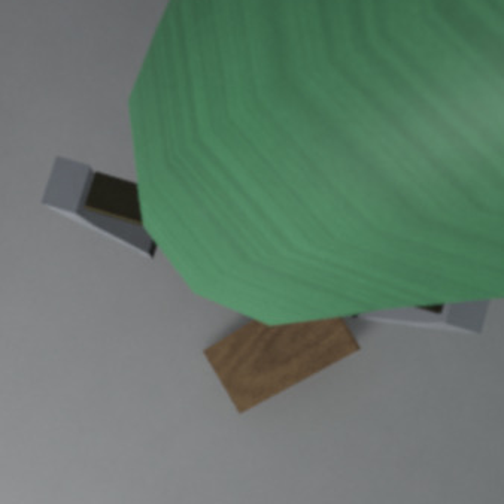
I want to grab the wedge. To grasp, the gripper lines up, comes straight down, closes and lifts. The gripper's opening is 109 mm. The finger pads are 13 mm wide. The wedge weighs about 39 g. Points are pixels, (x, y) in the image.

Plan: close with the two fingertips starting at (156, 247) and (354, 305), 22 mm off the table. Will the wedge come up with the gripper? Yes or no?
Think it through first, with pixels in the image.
Way in: clear.
The fingers overlap it by 20 mm from their tips.
They only catch its edge, so the first finger pushes it aside.
Answer: No
